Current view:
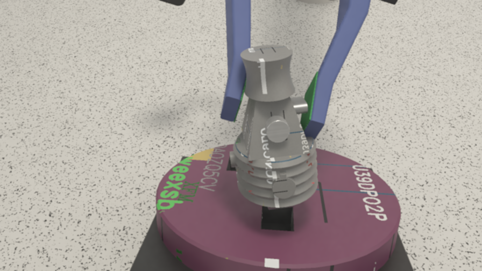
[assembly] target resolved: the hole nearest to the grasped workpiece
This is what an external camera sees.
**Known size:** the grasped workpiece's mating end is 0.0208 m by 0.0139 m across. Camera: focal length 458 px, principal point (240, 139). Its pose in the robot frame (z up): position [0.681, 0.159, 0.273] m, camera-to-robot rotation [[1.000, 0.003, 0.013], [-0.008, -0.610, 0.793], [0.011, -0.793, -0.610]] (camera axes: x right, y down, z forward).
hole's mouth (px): (277, 217)
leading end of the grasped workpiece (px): (278, 198)
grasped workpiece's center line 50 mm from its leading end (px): (271, 112)
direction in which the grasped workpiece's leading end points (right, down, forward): [0.10, 0.92, 0.38]
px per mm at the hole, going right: 1.9
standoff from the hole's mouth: 9.2 mm
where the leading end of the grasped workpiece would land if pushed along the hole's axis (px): (277, 213)

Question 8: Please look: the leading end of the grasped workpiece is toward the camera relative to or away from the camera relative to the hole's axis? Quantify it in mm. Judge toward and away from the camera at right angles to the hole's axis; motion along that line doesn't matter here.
away, 4.0 mm

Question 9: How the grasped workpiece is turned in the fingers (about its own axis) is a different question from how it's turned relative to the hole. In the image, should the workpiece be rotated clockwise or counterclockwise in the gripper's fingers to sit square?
clockwise

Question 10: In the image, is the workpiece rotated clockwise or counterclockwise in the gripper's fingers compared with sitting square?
counterclockwise

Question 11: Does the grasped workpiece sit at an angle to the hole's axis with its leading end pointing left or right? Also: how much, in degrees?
right, 8 deg

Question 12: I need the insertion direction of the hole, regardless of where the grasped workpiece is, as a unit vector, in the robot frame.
[-0.02, -0.25, -0.97]

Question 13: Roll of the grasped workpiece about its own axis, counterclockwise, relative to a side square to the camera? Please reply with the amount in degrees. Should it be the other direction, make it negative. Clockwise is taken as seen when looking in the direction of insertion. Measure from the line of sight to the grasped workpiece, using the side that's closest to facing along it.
6

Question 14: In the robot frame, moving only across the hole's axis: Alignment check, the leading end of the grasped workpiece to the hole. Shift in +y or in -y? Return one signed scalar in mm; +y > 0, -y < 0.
-3.9

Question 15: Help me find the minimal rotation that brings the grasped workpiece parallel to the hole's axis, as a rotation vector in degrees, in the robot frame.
[1, 8, -2]

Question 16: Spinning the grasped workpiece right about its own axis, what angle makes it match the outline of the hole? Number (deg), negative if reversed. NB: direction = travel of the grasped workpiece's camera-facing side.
-9
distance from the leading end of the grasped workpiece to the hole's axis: 4.0 mm
